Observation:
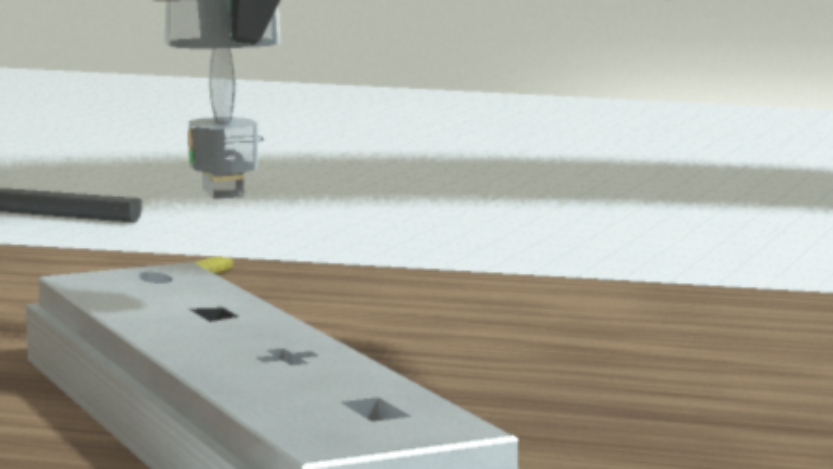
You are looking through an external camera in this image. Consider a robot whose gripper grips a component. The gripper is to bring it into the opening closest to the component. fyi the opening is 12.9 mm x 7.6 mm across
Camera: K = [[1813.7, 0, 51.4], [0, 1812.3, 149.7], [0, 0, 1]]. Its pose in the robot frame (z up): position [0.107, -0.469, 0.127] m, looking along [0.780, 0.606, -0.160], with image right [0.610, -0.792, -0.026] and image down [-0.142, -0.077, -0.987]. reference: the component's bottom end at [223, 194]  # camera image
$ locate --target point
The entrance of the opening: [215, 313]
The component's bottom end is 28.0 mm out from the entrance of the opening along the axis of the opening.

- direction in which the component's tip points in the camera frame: [0.03, 0.99, 0.16]
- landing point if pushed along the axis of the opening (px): [225, 313]
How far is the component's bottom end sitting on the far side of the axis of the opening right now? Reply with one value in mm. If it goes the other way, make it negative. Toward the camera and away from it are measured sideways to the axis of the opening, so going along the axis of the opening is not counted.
-0.2
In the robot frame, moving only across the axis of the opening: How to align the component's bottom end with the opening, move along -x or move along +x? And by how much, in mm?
1.1 mm -x
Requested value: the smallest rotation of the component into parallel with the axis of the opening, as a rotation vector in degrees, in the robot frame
[0, 0, 0]
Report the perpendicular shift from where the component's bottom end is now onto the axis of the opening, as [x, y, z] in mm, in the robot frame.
[-1.1, 2.0, 0.0]
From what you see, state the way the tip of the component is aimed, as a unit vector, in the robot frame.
[0.00, 0.00, -1.00]
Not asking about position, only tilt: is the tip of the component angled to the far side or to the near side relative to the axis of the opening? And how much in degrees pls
0 degrees
